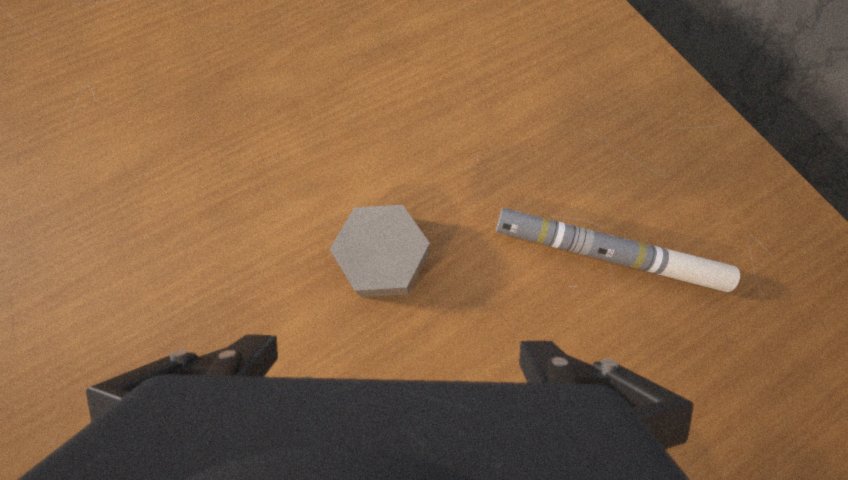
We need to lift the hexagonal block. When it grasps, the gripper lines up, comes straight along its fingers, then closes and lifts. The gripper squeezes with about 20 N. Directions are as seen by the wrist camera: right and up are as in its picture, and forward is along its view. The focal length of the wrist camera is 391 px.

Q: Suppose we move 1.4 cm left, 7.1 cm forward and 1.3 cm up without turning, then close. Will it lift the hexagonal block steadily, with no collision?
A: No

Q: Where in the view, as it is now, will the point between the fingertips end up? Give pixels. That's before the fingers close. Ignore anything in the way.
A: (380, 289)

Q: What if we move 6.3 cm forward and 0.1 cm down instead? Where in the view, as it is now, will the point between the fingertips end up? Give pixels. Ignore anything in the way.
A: (406, 317)

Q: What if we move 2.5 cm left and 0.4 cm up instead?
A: (329, 338)

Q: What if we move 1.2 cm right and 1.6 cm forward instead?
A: (431, 338)

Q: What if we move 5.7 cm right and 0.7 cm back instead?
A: (563, 355)

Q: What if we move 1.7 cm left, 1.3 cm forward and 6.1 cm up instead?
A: (357, 183)

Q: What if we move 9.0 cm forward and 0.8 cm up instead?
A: (408, 292)

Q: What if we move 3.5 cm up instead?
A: (398, 251)

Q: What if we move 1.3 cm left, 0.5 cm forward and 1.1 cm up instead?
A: (364, 317)
